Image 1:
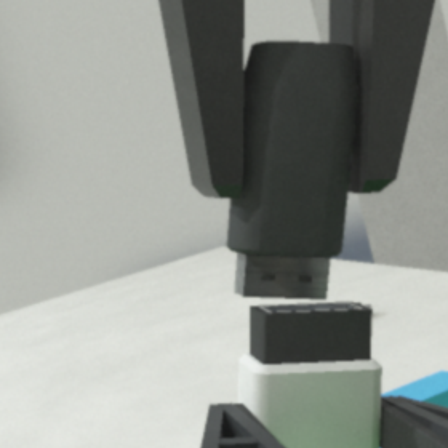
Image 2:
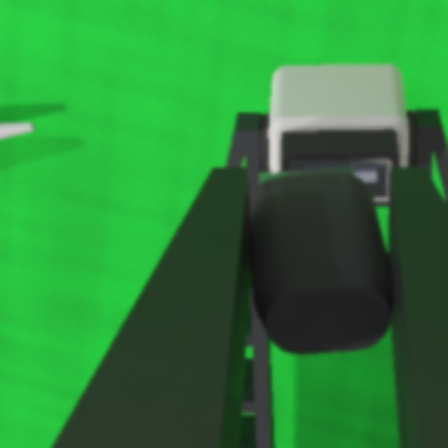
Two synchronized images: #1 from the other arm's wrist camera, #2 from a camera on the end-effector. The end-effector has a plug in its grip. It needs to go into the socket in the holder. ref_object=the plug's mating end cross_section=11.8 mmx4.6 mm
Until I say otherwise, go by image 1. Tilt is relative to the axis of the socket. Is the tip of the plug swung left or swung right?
It's swung left.
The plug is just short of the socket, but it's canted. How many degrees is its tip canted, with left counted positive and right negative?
+4°
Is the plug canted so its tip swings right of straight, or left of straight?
Left
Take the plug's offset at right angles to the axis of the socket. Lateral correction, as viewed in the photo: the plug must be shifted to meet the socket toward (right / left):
Right
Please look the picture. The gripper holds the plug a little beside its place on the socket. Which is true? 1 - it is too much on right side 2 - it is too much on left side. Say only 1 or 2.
2
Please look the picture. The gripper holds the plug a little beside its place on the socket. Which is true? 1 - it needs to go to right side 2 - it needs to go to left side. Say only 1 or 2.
1
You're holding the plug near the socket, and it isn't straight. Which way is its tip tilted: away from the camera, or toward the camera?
toward
